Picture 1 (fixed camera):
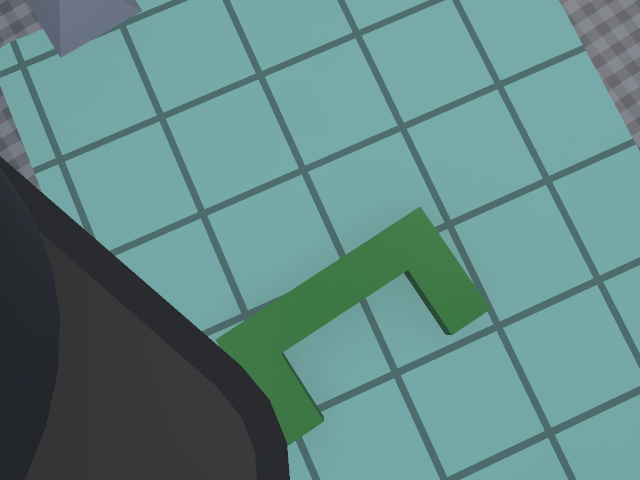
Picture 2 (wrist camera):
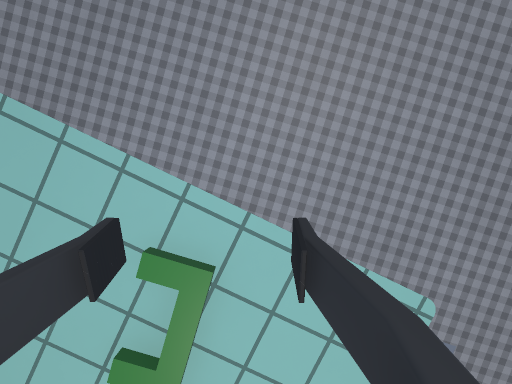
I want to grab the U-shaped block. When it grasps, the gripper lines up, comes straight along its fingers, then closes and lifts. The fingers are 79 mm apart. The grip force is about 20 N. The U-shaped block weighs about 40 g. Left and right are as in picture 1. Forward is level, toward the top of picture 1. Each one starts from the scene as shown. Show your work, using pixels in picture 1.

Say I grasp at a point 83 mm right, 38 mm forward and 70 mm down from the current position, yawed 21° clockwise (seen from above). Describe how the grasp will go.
Open fingertips: (295, 227) and (385, 393)
Their height above the table: 10 mm
Way in: clear.
The fingers overlap it by 7 mm from their tips.
Width at the pads: 19 mm
Once gripped, the pads press on it head-on.
Weight: about 40 g
Center of mass: (344, 312)
The pads can hold that.
Answer: It's held firmly, and lifts cleanly.

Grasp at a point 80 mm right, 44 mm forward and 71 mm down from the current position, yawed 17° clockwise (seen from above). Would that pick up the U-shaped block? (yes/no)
Open fingertips: (280, 218) and (383, 375)
Their height above the table: 9 mm
Way in: clear.
The fingers overlap it by 8 mm from their tips.
Width at the pads: 19 mm
Once gripped, the pads press on it head-on.
Weight: about 40 g
Center of mass: (344, 312)
The pads can hold that.
Answer: yes
